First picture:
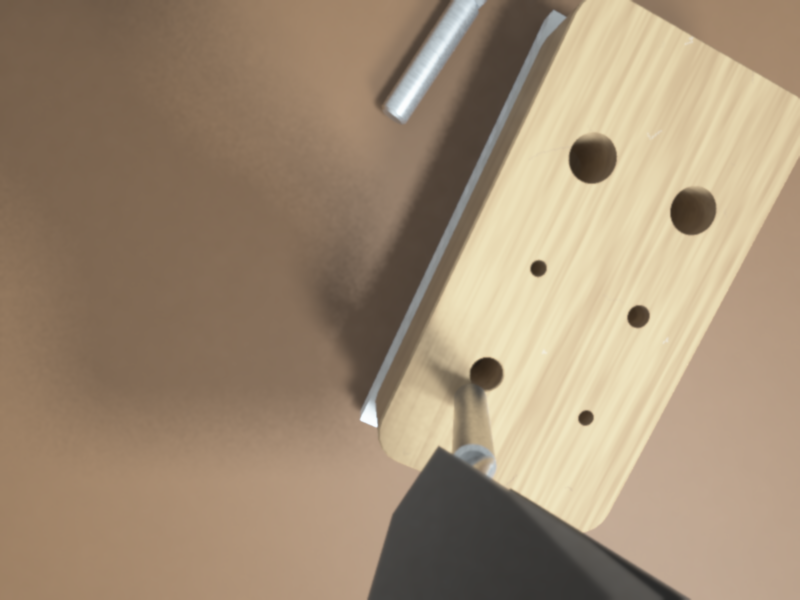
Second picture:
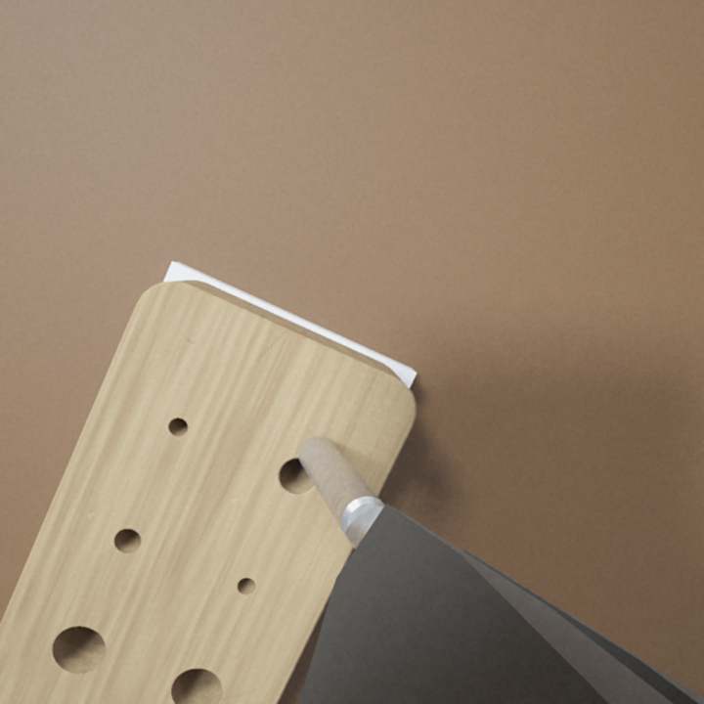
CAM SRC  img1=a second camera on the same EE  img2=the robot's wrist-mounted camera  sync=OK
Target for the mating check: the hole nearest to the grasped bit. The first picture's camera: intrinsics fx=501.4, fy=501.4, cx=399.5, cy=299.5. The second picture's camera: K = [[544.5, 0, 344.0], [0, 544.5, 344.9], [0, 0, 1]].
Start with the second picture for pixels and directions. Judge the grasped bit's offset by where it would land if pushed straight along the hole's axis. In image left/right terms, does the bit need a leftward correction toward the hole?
Yes
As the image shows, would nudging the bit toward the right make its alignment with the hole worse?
Yes
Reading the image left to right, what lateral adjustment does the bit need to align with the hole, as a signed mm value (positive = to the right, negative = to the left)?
-3.8 mm
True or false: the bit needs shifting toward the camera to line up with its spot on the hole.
False
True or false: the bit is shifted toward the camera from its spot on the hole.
True
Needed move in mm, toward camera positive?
-5.2 mm
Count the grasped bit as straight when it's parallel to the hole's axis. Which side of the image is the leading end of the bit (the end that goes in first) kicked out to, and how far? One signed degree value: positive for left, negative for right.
12°
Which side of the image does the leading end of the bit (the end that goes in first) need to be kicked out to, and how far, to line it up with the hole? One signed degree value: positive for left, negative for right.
-12°
